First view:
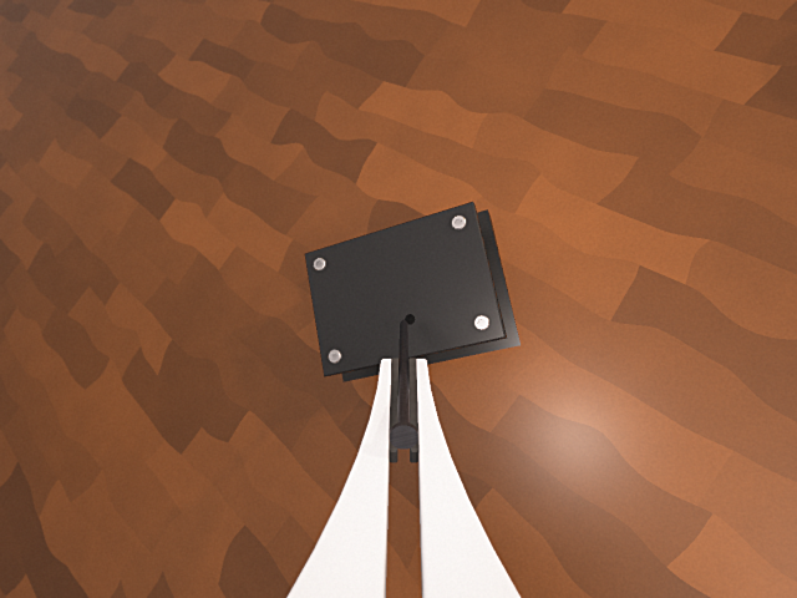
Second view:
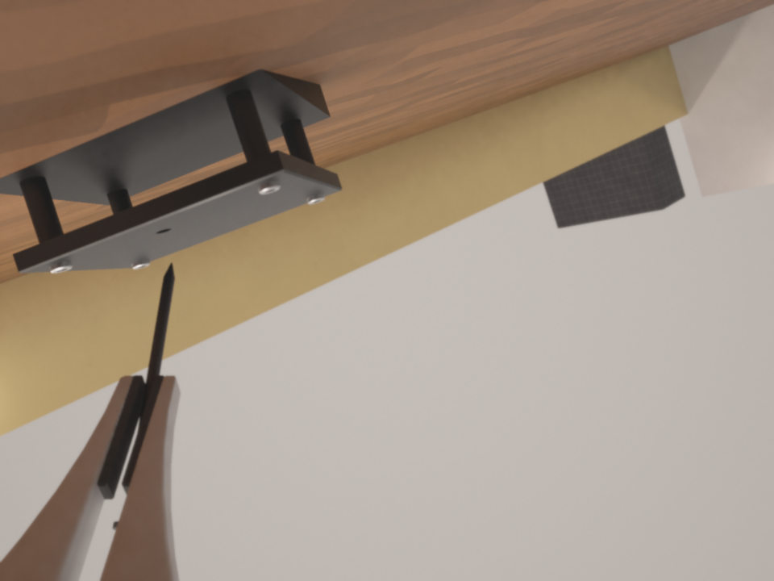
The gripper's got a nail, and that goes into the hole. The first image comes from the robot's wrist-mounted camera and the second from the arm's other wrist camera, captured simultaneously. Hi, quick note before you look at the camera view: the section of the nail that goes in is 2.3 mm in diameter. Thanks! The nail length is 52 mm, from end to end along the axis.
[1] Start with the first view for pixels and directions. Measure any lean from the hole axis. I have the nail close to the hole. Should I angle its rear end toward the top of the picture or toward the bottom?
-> Top
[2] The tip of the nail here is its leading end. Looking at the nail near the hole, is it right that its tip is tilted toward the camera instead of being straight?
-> No
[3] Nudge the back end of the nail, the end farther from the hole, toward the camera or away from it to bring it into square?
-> Away from it
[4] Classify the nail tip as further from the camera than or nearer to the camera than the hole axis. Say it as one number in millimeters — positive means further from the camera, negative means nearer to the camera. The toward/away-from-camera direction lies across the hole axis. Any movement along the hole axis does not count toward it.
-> -0.5
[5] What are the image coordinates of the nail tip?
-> (403, 319)
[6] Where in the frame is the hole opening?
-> (409, 319)
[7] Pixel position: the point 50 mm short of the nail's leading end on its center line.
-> (403, 429)
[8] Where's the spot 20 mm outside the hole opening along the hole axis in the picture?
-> (386, 313)
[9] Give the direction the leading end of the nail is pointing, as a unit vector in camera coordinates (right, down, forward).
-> [0.00, -0.35, 0.94]
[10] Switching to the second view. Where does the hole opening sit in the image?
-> (163, 231)
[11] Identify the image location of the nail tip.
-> (171, 263)
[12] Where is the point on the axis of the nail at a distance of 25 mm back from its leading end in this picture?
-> (152, 378)
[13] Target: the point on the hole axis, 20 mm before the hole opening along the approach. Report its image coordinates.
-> (194, 323)
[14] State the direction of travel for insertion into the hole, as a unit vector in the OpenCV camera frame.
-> [-0.32, -0.95, 0.01]
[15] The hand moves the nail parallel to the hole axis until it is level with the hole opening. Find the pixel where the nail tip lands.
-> (161, 231)
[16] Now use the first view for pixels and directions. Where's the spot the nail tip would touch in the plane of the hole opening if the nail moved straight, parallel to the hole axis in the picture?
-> (411, 321)
